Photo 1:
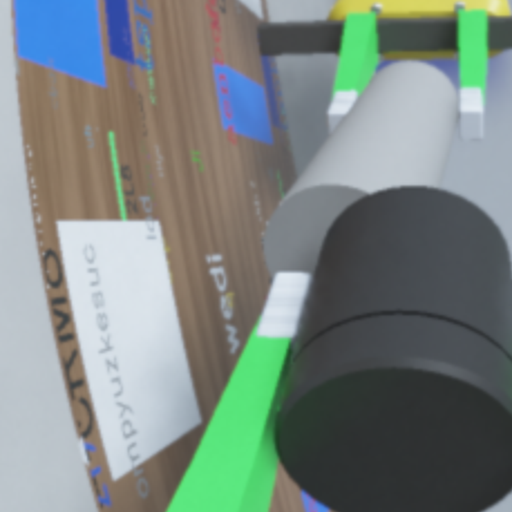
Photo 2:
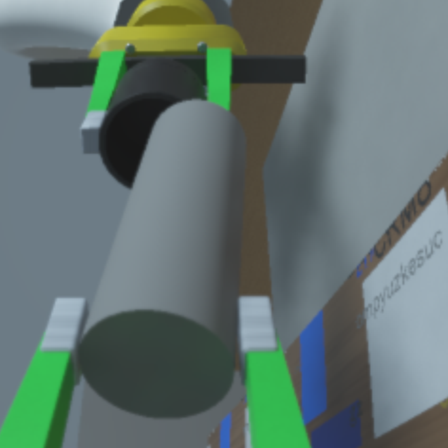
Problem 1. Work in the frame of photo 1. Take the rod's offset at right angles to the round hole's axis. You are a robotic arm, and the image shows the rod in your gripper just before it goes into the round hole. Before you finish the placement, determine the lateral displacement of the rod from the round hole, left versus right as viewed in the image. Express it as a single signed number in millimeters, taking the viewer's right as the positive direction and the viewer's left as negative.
-15 mm

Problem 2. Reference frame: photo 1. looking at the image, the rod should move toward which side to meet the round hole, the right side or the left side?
the right side

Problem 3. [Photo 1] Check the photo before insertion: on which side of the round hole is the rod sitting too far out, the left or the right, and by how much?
The left, 15 mm

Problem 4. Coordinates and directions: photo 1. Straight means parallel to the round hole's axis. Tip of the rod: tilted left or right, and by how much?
Left by 6°

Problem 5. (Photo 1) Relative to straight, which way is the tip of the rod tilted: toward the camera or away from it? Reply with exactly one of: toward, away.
toward
